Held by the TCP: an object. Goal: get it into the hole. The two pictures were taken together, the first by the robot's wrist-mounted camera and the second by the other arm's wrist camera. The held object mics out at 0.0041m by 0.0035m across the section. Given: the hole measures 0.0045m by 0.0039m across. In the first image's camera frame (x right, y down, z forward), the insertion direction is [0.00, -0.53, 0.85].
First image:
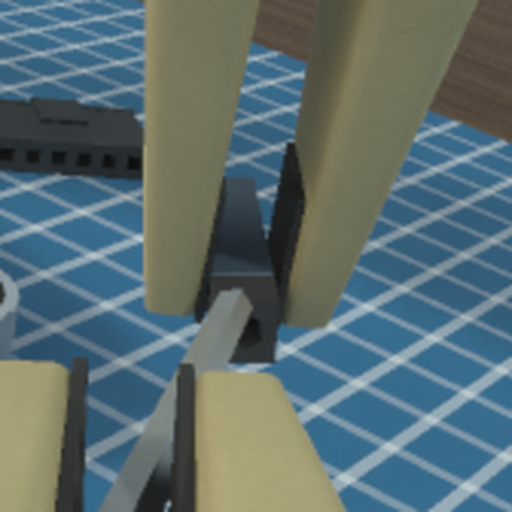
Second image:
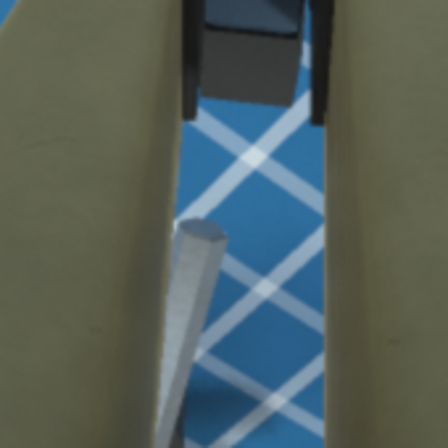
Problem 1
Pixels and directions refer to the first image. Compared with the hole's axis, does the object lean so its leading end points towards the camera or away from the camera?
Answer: away
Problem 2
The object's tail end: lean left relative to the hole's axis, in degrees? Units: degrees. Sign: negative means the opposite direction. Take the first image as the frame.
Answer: 7
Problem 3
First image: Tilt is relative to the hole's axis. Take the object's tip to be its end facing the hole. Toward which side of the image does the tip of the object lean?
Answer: Right
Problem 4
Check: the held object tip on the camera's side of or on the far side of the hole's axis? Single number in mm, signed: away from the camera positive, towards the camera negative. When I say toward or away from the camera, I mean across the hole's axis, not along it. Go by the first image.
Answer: -8.1
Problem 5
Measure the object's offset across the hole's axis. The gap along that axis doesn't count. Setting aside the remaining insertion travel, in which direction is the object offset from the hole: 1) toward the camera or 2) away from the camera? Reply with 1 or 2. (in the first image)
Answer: 1
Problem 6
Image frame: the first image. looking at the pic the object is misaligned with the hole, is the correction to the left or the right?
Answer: to the right
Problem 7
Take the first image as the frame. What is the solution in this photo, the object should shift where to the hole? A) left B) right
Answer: B
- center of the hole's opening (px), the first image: [244, 332]
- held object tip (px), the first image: [232, 306]
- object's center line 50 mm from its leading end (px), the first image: [159, 454]
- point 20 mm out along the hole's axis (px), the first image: [259, 432]
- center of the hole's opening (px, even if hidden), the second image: [252, 76]
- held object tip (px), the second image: [203, 227]
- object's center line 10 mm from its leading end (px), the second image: [173, 337]
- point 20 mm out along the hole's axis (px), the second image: [241, 274]
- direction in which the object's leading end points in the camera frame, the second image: [0.25, -0.95, -0.16]
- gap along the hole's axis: 9.1 mm
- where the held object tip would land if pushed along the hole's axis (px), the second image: [207, 128]
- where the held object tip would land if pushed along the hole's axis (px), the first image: [226, 266]
